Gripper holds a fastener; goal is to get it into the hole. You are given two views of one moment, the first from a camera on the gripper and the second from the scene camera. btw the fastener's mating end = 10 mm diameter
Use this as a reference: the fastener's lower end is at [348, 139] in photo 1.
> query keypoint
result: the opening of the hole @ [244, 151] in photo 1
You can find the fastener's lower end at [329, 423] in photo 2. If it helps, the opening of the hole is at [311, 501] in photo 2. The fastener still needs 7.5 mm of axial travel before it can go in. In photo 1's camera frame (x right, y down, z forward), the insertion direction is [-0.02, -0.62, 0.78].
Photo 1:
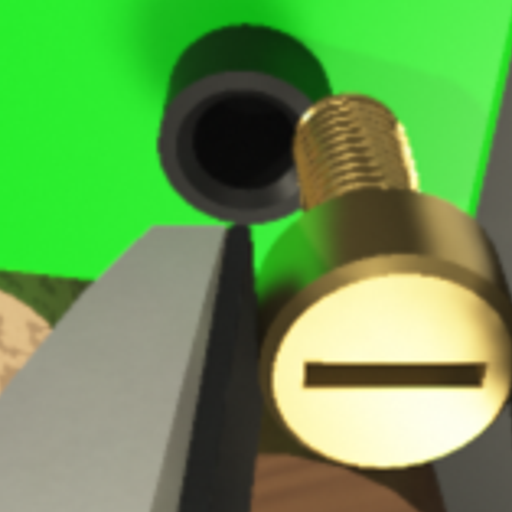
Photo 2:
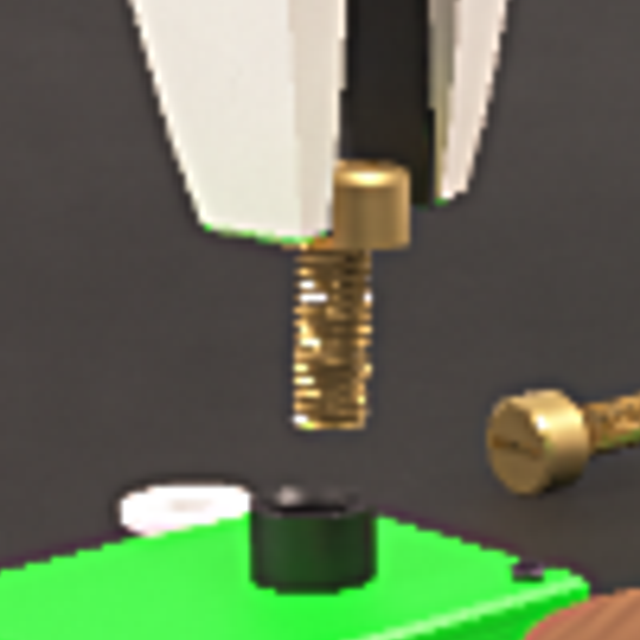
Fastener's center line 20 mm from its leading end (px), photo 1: [373, 264]
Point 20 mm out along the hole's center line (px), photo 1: [231, 268]
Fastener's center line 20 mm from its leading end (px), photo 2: [334, 274]
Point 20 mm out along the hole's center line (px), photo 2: [306, 351]
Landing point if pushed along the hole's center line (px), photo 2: [330, 478]
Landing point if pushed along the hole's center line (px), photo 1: [348, 100]
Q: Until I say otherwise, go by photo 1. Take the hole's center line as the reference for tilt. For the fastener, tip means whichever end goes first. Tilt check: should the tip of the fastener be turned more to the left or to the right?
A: right
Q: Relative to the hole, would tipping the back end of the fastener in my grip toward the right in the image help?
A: No
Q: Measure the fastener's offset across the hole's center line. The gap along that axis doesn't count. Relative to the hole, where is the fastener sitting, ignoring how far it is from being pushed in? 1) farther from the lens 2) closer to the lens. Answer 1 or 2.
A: 2
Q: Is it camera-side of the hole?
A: Yes.
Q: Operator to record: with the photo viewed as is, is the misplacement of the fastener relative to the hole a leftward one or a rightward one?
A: Rightward
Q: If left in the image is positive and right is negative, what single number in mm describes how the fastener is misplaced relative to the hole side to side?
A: -10 mm
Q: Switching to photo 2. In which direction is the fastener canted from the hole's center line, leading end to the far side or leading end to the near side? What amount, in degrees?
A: 4 degrees to the near side
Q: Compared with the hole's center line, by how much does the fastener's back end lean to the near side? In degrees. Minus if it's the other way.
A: -4
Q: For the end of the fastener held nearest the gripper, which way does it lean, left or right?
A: right
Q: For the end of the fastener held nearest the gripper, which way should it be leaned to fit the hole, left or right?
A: left
